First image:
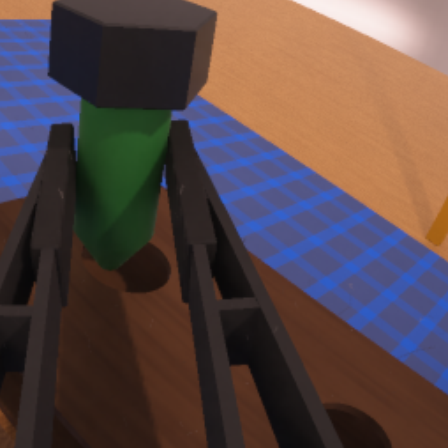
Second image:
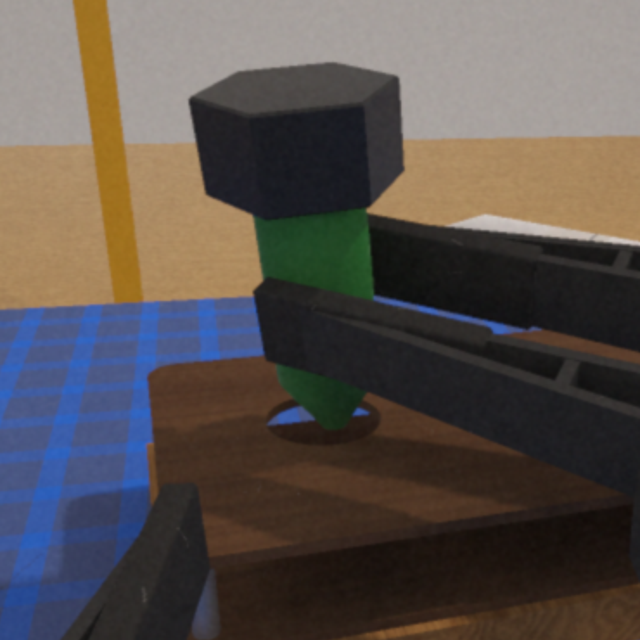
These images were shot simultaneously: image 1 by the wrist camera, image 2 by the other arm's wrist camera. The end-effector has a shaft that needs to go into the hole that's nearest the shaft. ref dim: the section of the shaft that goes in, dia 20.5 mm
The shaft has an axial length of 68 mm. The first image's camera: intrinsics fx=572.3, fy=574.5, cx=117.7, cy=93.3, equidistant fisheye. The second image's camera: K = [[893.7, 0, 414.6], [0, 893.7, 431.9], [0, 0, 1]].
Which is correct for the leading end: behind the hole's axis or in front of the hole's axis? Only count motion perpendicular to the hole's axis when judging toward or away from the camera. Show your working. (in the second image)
The second image: leading end at (334, 422), hole at (323, 418)
The first image: leading end at (109, 263), hole at (126, 261)
Let g be the gap along the axis, d the offset away from the second image's camera, and s the offset to the right in the second image
s ≈ 2.3 mm
In the second image it looks -0.9 mm out along the axis: 0.9 g + 0.44 d = -0.9
In the first image it looks -4.1 mm across the axis (right is positive): 0.74 d + 0.67 s = -4.1
Solving: g = 2.7 mm, d = -7.6 mm
Answer: In front
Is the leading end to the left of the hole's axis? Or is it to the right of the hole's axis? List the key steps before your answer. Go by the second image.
Leading end at (334, 422), hole at (323, 418)
Gap along the axis ≈ 2.8 mm
Pushed straight in, it lands at (334, 434)
Its miss has a component of 10.8 px to the right
Scale that way ≈ 4.68 px/mm
Offset = 10.8 / 4.68 = 2.3 mm
Answer: Right
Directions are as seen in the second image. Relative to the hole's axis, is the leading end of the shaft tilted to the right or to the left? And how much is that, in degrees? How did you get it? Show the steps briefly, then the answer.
Leading end at (334, 422)
50 mm back along its center line: (307, 189)
If it were straight, that would be at (329, 179)
The difference has a component of 22.0 px to the left
At about 5.56 px/mm, that's 22.0 / 5.56 = 4.0 mm
Its rear end leans asin(4.0 / 50) = 5° that way, so its leading end points to the right
Answer: Right, 5°
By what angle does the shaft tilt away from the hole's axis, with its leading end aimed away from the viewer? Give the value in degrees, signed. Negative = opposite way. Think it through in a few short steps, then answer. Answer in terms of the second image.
If it were straight, the shaft would be seen about 63° from end-on
It's seen about 57° from end-on
Its rear end leans 63 - 57 = 6° toward the viewer, so its leading end points away from the viewer
Answer: 6
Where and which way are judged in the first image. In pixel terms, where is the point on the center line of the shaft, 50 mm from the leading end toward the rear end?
(128, 84)
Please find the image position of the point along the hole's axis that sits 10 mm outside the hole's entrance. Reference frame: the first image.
(135, 232)
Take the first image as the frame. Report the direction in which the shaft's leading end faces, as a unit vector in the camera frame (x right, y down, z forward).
[-0.09, 0.92, 0.38]
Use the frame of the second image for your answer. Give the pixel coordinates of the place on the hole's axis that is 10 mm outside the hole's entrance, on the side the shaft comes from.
(322, 376)
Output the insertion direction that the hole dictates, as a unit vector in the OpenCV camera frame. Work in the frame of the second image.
[-0.02, 0.89, 0.46]
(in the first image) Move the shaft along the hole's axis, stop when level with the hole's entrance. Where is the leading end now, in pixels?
(106, 271)
